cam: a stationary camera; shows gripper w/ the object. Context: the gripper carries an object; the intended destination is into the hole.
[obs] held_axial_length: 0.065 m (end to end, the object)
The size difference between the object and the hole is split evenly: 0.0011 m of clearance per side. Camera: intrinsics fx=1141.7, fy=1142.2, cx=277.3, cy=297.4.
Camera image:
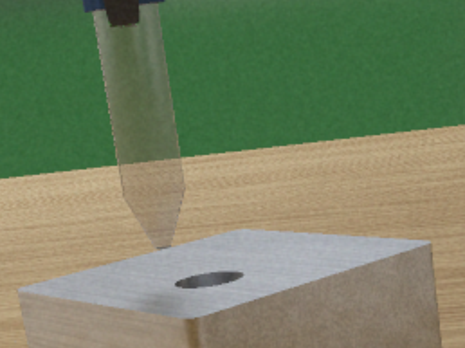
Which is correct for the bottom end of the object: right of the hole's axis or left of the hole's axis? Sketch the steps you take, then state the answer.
Tip at [163, 247], hole at [209, 279]
Gap along the axis ≈ 9.4 mm
Pushed straight in, it lands at [169, 285]
Its miss has a component of 40.5 px left
Scale that way ≈ 4.12 px/mm
Offset = 40.5 / 4.12 = 9.8 mm
=> left
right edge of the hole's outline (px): [243, 274]
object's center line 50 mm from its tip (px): [129, 37]
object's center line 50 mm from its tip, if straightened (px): [129, 37]
